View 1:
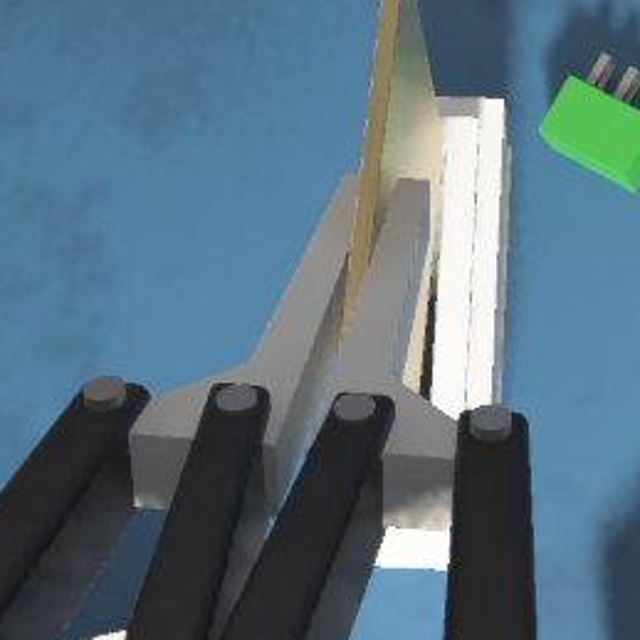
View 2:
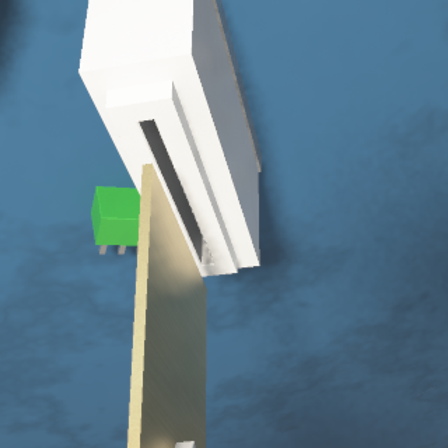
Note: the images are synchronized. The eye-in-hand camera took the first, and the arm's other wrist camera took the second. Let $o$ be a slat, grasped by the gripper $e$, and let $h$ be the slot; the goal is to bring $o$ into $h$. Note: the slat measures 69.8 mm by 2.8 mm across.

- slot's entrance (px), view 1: [425, 311]
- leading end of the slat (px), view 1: [420, 305]
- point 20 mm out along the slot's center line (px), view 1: [417, 298]
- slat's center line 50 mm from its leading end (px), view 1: [398, 246]
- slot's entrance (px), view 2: [180, 202]
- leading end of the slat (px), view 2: [178, 234]
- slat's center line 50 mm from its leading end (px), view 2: [174, 385]
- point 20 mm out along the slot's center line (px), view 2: [178, 254]
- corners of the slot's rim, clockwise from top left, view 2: [138, 122], [153, 120], [213, 264], [201, 265]
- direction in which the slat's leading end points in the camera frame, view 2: [-0.01, -0.91, 0.41]
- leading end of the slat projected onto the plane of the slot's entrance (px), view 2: [180, 201]
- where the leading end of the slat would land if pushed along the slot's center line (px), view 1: [425, 314]

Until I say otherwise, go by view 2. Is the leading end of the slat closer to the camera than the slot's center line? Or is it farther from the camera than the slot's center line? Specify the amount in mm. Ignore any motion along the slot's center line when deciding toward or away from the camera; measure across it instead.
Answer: closer, 0.5 mm

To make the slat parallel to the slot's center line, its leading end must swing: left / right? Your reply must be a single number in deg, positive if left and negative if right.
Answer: -1

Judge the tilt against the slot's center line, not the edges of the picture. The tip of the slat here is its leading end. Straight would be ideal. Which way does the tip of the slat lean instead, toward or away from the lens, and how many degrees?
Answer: Toward the lens, 3°

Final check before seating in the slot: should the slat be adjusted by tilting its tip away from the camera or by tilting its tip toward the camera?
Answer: It should be adjusted by tilting its tip 3° away from the camera.

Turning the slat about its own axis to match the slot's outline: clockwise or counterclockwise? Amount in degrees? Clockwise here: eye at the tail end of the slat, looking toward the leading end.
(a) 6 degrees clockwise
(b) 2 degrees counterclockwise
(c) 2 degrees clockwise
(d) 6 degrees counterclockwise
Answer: b

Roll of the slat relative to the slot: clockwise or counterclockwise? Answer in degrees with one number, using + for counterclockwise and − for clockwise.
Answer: -2
